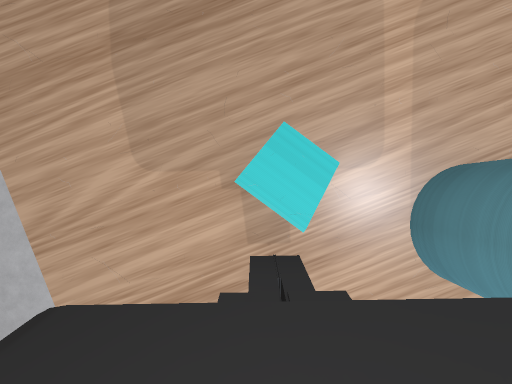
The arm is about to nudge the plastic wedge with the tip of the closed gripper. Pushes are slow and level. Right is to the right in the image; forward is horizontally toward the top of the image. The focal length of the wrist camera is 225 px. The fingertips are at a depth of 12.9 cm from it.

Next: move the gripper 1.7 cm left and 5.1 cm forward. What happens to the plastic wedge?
It slides, and turns clockwise by about 15° (seen from above).
